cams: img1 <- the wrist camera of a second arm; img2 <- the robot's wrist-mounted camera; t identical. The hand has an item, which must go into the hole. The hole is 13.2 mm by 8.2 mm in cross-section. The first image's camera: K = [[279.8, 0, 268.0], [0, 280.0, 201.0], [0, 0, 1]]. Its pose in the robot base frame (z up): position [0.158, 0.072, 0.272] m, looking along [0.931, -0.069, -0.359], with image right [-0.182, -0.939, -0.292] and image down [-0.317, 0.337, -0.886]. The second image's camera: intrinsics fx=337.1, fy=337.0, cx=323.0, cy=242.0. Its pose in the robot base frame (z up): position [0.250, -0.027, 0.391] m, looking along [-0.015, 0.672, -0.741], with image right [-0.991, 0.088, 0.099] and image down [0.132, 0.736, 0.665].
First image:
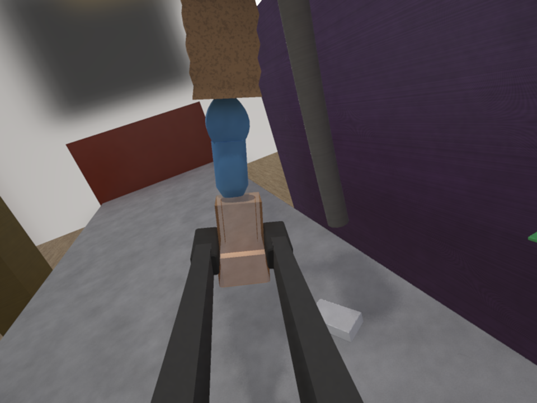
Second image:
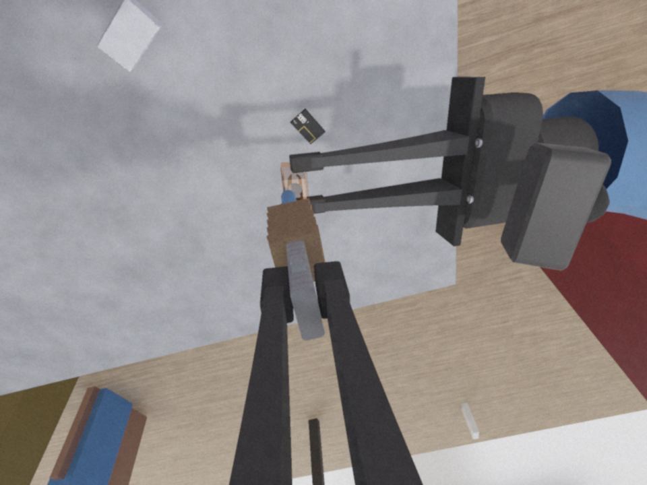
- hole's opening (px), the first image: (238, 198)
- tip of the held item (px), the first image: (233, 194)
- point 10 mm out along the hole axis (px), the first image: (235, 172)
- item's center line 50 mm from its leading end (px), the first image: (221, 49)
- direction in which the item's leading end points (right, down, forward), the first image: [0.03, 0.92, 0.40]
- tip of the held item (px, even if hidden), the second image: (288, 198)
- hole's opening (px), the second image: (295, 194)
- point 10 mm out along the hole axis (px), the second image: (295, 201)
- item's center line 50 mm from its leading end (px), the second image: (295, 238)
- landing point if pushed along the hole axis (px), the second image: (288, 198)
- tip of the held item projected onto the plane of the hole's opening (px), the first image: (233, 195)
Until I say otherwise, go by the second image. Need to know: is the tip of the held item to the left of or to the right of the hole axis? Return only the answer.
left
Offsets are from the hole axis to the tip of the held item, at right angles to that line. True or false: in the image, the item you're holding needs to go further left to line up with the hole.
False
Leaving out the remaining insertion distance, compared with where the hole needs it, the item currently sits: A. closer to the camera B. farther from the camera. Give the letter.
B
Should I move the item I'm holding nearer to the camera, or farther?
I should move it nearer.
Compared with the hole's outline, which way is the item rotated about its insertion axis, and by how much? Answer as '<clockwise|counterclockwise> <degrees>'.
counterclockwise 7
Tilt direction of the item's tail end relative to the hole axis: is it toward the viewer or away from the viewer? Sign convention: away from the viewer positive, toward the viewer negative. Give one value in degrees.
-1
